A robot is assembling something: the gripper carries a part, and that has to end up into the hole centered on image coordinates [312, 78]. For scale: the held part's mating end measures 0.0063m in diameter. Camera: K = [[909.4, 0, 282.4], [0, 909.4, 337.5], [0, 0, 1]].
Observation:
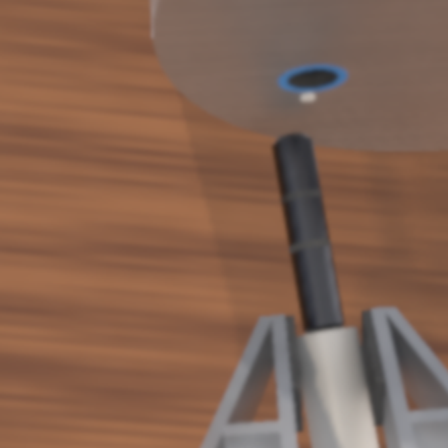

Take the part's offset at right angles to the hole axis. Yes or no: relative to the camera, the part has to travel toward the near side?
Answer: Yes

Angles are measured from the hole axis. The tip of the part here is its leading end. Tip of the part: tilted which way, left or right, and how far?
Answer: 4.8° to the left

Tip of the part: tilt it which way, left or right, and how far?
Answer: 4.8° to the right

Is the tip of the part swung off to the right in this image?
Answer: No.

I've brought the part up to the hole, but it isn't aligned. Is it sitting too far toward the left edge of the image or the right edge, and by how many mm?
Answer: The left edge, 3.8 mm

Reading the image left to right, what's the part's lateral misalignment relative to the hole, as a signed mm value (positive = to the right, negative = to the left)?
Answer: -3.8 mm

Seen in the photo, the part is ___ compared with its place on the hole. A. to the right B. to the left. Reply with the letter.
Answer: B
